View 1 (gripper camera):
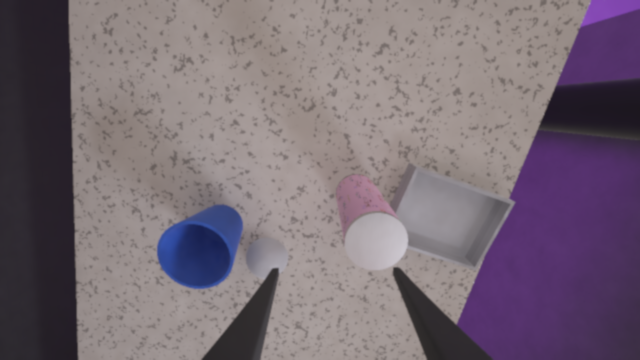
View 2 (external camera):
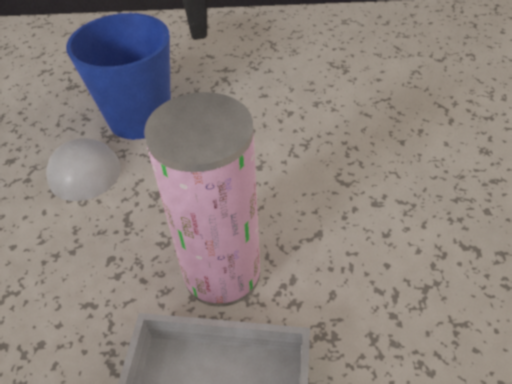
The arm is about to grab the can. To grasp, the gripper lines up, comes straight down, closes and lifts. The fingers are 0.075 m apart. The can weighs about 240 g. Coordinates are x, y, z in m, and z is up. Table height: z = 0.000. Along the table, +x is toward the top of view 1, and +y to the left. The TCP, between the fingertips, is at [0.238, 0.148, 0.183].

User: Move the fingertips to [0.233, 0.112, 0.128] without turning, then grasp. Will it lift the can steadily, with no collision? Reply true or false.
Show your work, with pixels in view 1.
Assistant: Open fingertips: [330, 239] and [418, 238]
Their height above the table: 0.128 m
Way in: clear.
The fingers overlap it by 0.006 m from their tips.
Width at the pads: 0.052 m
Once gripped, the pads press on it head-on.
Weight: about 240 g
Center of mass: [363, 212], 0.000 m horizontally from the middle of where it's gripped
The pads can hold that.
Answer: true

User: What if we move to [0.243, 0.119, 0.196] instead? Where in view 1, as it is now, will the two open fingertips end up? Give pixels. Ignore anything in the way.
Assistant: [324, 276] and [447, 276]

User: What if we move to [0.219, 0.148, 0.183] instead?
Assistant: [280, 295] and [390, 295]

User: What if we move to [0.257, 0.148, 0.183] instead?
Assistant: [278, 245] and [394, 245]

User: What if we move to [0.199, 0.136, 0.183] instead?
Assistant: [299, 320] and [406, 319]

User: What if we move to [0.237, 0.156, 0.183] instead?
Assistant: [267, 271] and [381, 271]

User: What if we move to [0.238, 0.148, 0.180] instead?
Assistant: [279, 269] and [391, 268]

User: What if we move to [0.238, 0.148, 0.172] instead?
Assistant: [281, 262] and [388, 261]

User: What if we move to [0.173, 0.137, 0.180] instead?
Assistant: [298, 346] and [400, 346]
